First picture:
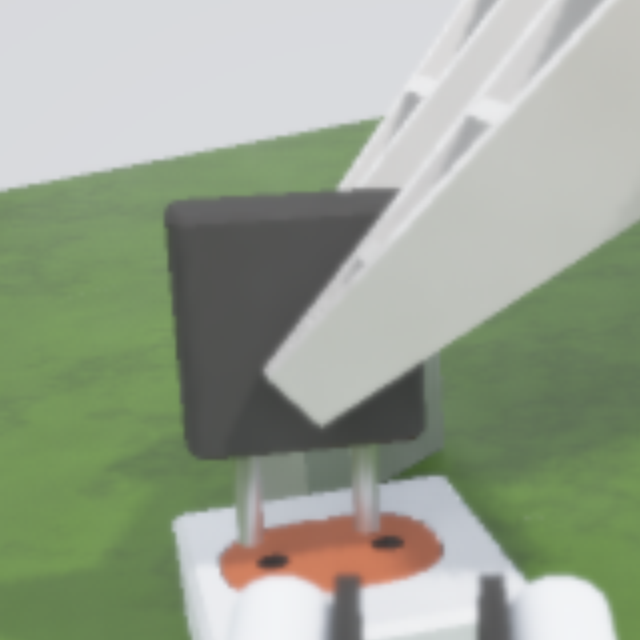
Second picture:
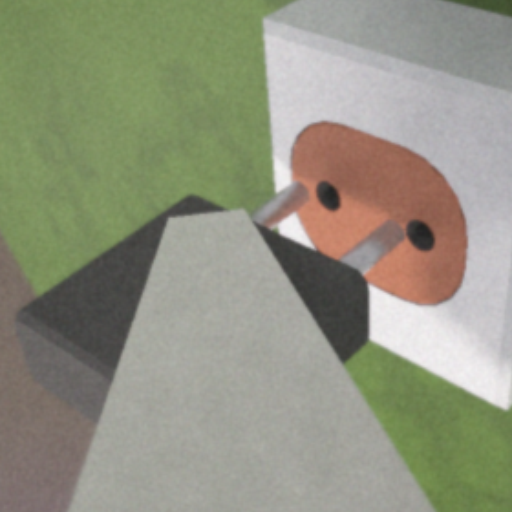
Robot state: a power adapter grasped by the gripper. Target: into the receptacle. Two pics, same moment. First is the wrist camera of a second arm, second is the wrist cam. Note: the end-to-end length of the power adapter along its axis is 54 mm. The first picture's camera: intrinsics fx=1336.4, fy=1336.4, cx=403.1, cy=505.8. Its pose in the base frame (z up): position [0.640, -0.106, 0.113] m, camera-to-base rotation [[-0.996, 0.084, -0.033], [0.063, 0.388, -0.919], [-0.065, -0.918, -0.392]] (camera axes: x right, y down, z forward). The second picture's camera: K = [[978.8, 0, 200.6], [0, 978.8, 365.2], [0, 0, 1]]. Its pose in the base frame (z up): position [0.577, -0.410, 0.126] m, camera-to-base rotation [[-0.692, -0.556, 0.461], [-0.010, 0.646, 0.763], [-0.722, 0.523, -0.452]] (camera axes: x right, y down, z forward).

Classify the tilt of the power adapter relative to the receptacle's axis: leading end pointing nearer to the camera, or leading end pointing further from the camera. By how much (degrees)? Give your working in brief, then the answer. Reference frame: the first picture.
If it were straight, the power adapter would be seen about 66° from end-on
It's seen about 65° from end-on
Its back end leans 66 - 65 = 1° nearer to the camera, so its leading end points further from the camera
So: 1° further

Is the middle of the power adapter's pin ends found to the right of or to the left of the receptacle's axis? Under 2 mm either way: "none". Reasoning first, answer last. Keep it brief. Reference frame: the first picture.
Leading end at (309, 536), receptacle at (330, 552)
Gap along the axis ≈ 2.8 mm
Pushed straight in, it lands at (311, 552)
Its miss has a component of 19.3 px to the left
Scale that way ≈ 6.13 px/mm
Offset = 19.3 / 6.13 = 3.1 mm
So: left

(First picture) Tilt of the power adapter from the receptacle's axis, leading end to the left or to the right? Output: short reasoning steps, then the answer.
Leading end at (309, 536)
50 mm back along its center line: (293, 230)
If it were straight, that would be at (278, 230)
The difference has a component of 15.0 px to the right
At about 6.77 px/mm, that's 15.0 / 6.77 = 2.2 mm
Its back end leans asin(2.2 / 50) = 3° that way, so its leading end points to the left
So: left

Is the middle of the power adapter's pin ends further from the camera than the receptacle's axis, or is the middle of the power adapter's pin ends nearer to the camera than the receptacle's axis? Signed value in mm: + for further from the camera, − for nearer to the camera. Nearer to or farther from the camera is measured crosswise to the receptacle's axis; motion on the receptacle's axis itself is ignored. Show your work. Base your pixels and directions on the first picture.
The first picture: leading end at (309, 536), receptacle at (330, 552)
The second picture: leading end at (347, 209), receptacle at (372, 215)
Let g be the gap along the axis, d the offset away from the first picture's camera, and s the offset to the right in the first picture
s ≈ -3.1 mm
In the first picture it looks 2.9 mm out along the axis: 0.91 g + 0.42 d = 2.9
In the second picture it looks 2.8 mm out along the axis: 0.77 g - 0.53 d - 0.37 s = 2.8
Solving: g = 2.8 mm, d = 0.9 mm
So: 0.9

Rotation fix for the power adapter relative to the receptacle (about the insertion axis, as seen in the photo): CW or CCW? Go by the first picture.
CCW

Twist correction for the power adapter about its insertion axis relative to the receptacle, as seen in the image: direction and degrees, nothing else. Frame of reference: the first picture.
counterclockwise 2°

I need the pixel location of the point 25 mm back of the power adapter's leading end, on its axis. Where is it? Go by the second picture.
(243, 289)

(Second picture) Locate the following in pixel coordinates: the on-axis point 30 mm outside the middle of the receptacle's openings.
(242, 306)

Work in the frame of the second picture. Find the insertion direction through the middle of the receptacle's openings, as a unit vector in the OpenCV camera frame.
[0.72, -0.52, 0.45]

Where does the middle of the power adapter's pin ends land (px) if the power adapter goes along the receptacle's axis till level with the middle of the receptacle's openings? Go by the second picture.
(358, 202)
